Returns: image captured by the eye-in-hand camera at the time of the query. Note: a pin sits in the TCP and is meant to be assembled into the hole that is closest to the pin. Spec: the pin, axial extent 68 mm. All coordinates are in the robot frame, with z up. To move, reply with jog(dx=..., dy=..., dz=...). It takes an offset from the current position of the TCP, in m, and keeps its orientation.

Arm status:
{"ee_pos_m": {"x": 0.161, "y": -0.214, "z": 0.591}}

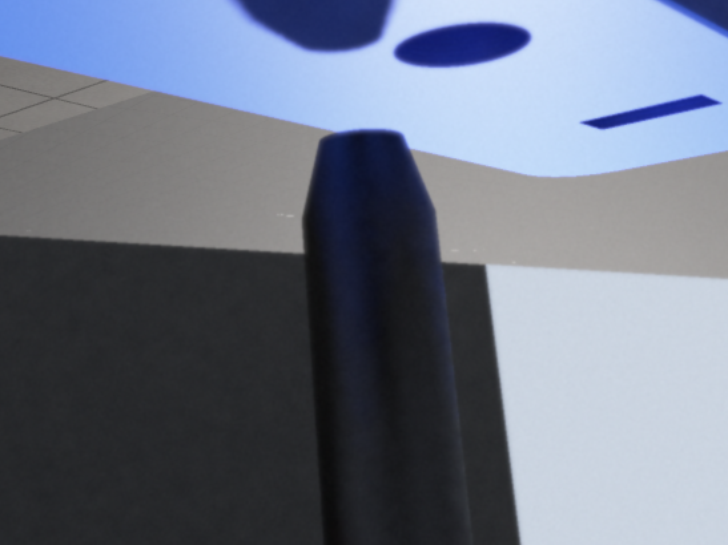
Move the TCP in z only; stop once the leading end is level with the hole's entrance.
jog(dx=0.000, dy=0.000, dz=-0.007)
